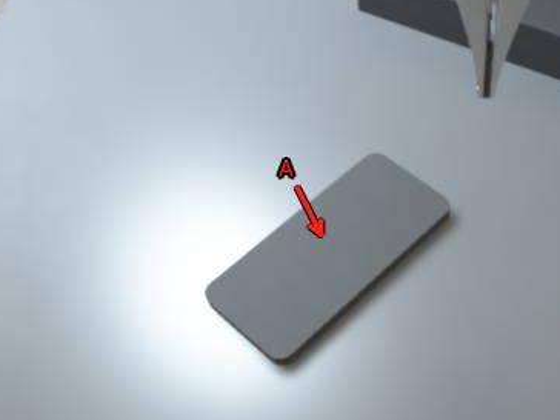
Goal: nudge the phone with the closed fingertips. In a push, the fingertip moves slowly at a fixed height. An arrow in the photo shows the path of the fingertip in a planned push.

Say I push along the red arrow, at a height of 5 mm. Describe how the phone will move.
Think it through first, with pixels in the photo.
The push goes from (297, 187) to (321, 234).
In the photo, it goes mostly down.
The center of mass is at (332, 250).
The push's line passes through the center of mass.
Pushing down, through the center of mass, slides it with almost no turn.
Answer: It slides along with almost no turn.
